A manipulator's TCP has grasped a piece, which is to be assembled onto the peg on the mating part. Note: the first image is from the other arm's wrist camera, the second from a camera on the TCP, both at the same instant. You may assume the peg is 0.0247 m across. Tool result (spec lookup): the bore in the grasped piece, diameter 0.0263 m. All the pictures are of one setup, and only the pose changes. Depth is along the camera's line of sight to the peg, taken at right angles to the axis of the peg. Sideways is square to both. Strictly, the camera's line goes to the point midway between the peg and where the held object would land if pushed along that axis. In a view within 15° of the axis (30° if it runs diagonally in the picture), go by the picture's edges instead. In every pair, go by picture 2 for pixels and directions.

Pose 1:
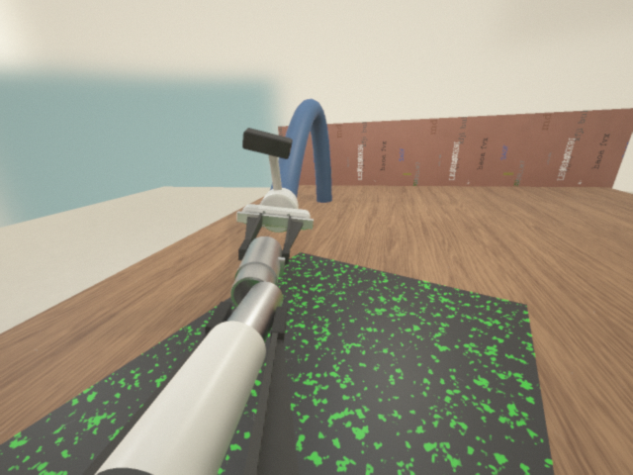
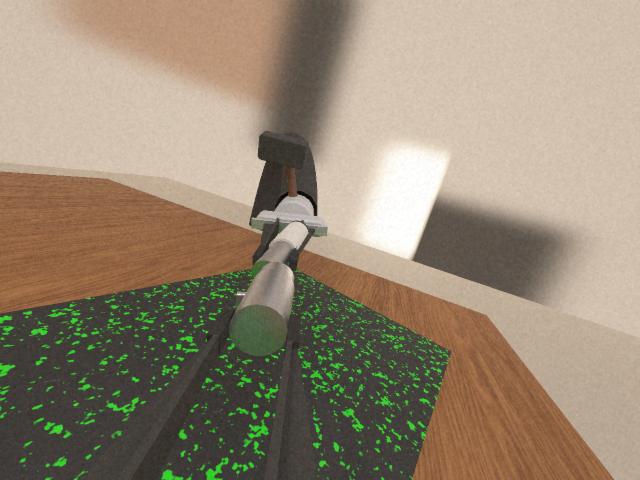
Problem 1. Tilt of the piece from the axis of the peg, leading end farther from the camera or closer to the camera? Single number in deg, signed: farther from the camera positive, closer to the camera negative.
8
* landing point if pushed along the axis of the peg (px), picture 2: (277, 277)
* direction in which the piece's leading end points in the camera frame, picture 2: [-0.02, -0.25, 0.97]

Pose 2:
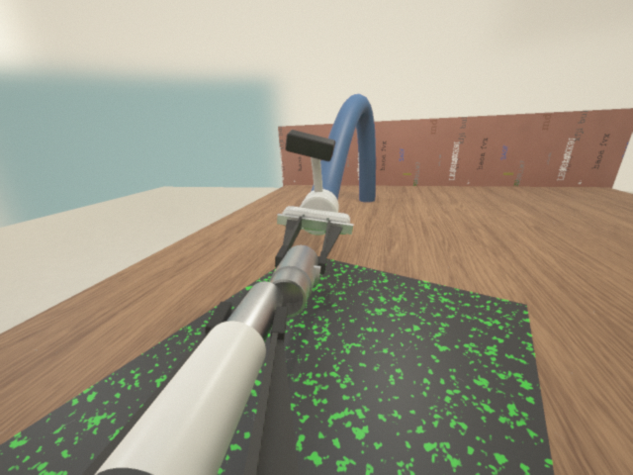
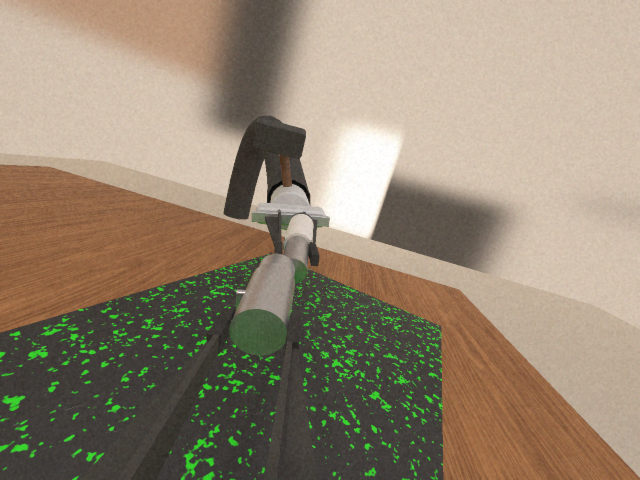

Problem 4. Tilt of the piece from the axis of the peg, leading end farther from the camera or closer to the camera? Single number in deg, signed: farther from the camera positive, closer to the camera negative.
0
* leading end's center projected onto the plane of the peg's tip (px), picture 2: (277, 268)
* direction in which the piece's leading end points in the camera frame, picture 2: [-0.01, -0.37, 0.93]
